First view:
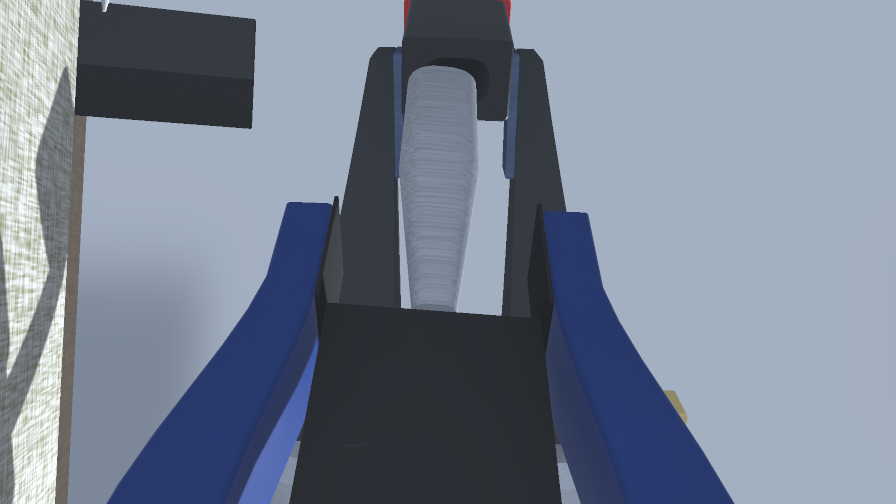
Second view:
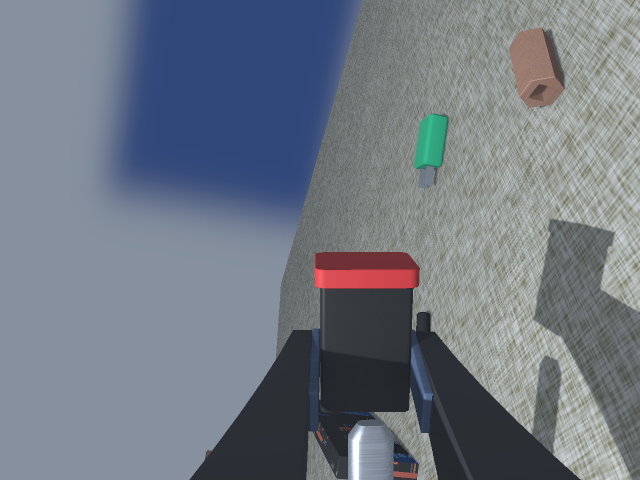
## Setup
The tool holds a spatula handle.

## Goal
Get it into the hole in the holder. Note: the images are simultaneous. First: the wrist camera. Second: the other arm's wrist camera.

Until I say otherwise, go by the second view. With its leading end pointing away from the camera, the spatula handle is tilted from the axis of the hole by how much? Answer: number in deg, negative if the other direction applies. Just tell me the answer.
+9

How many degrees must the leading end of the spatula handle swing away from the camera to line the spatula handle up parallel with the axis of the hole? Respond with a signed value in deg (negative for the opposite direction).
-9

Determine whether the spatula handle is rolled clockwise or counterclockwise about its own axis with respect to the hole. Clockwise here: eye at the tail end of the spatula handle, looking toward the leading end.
Clockwise

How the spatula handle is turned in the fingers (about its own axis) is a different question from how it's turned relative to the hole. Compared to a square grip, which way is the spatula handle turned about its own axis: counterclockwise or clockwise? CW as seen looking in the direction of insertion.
Clockwise

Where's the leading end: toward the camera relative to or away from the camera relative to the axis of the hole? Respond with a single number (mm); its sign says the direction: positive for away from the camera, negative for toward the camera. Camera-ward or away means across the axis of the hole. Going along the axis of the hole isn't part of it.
+4.8

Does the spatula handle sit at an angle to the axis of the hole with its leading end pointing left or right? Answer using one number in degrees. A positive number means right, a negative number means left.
-1
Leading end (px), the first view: [442, 77]
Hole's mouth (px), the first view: [456, 80]
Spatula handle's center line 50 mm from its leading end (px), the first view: [437, 223]
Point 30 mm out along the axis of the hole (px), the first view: [456, 132]
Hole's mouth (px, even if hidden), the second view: [362, 396]
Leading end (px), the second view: [370, 422]
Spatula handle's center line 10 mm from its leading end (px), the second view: [370, 454]
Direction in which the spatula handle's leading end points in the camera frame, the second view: [0.00, -1.00, -0.04]
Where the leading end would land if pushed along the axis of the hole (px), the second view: [371, 389]
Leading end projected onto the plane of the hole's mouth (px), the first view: [443, 60]
